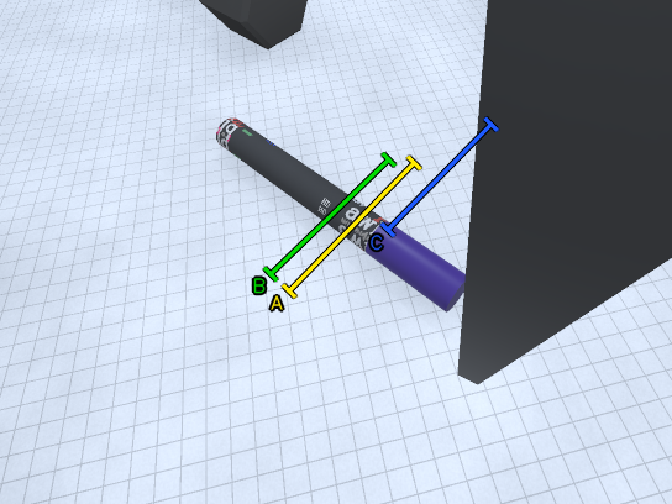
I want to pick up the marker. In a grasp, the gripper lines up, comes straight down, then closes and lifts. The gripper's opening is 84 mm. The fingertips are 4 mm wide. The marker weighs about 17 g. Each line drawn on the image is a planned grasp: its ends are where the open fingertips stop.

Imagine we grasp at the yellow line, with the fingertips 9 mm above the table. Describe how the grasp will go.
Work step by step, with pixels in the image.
Open fingertips: (289, 291) and (414, 162)
Way in: clear.
The fingers overlap it by 7 mm from their tips.
Width at the pads: 15 mm
Once gripped, the pads press on it about 15° from head-on.
Weight: about 17 g
Center of mass: (327, 201), 18 mm horizontally from the middle of where it's gripped
The pads can hold that.
Answer: It's held firmly, and lifts cleanly.
